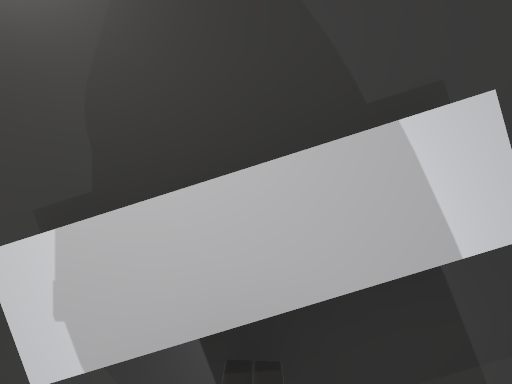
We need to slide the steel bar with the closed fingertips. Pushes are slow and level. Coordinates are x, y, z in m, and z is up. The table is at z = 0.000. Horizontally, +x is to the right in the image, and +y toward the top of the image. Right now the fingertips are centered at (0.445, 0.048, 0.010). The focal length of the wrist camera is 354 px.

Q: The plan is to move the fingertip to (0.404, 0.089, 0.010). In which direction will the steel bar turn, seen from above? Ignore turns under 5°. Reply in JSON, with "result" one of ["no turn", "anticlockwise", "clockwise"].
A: {"result": "clockwise"}

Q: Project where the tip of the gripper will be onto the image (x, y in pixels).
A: (129, 255)
